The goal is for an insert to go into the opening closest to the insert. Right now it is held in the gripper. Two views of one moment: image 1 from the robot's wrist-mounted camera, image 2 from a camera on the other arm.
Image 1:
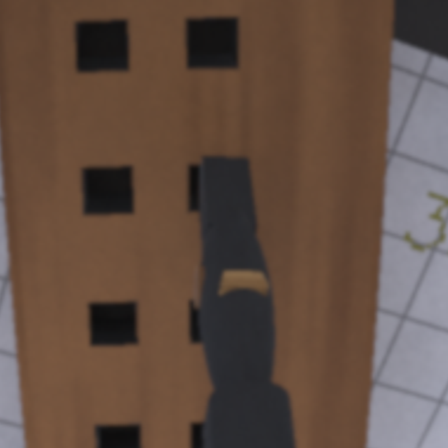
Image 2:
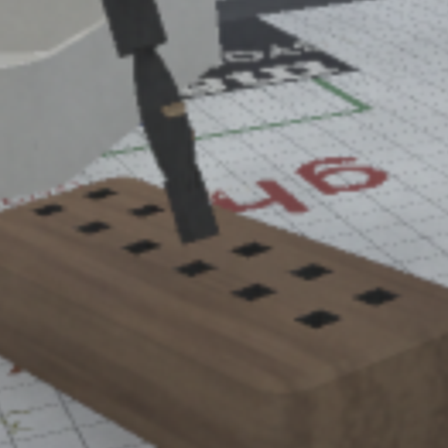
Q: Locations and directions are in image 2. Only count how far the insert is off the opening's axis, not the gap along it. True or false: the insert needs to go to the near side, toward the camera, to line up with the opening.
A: False
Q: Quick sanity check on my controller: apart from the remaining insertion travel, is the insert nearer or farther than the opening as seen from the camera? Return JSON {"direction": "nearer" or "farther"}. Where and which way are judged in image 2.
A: {"direction": "nearer"}
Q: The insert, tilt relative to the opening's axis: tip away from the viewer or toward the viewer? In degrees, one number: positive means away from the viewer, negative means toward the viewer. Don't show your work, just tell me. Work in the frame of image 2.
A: -18
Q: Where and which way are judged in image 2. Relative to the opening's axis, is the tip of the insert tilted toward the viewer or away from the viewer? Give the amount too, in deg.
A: 18° toward
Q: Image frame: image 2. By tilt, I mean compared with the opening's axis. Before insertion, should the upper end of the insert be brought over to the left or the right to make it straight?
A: right
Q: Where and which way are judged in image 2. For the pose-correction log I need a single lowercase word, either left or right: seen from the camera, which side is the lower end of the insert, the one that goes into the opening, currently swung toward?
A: right
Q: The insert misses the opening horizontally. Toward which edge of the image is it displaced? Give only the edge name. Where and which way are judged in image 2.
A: right
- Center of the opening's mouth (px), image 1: x=213, y=187
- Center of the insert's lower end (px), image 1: x=222, y=173
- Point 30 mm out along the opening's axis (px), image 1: x=243, y=316
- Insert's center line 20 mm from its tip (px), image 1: x=238, y=330
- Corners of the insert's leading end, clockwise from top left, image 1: x=201, y=154, x=248, y=156, x=243, y=192, x=197, y=190
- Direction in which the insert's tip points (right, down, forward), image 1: [-0.02, -0.77, 0.64]
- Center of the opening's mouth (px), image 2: x=195, y=268
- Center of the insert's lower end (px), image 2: x=201, y=239
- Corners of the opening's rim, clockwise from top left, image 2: x=172, y=269, x=198, y=260, x=217, y=267, x=191, y=276
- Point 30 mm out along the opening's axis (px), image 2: x=173, y=71
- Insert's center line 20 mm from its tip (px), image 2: x=160, y=107
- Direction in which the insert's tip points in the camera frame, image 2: [0.29, 0.95, 0.11]
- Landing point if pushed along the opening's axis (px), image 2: x=204, y=274
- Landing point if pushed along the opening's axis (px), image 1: x=218, y=156
